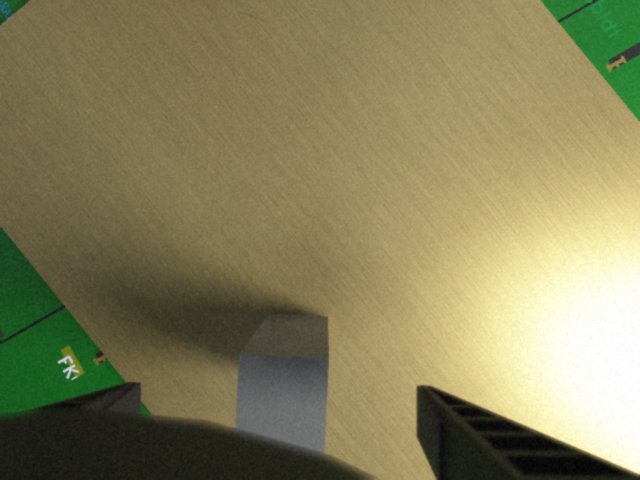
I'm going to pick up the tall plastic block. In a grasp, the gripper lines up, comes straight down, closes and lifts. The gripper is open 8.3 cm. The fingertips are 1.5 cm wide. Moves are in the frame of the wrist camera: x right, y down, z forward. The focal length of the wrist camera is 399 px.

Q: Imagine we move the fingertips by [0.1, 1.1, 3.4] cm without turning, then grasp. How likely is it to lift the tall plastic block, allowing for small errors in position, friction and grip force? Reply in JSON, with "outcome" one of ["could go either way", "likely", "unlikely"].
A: {"outcome": "likely"}

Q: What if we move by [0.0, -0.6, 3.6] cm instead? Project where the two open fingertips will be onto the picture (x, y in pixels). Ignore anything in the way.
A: [182, 353] and [394, 355]

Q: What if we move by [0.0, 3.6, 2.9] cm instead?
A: [175, 470] and [397, 473]
